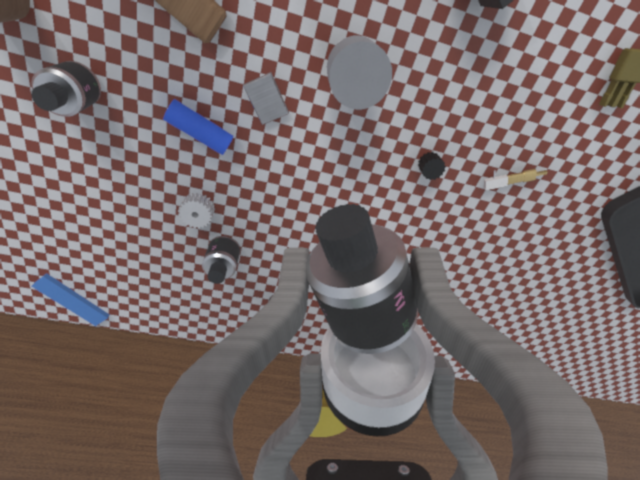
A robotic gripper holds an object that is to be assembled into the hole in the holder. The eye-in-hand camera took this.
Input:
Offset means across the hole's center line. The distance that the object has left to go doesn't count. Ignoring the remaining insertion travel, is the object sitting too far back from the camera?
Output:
Yes.

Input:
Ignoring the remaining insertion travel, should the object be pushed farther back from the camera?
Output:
No.

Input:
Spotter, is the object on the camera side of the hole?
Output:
No

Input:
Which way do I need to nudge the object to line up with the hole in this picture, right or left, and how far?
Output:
Right, 2.3 mm

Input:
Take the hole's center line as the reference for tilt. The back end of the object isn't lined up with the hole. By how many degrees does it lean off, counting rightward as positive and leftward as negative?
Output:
-14°

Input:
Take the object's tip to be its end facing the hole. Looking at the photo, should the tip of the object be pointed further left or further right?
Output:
It should be pointed further left.

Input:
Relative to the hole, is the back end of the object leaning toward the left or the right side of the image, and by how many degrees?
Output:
Toward the left side, 14 degrees
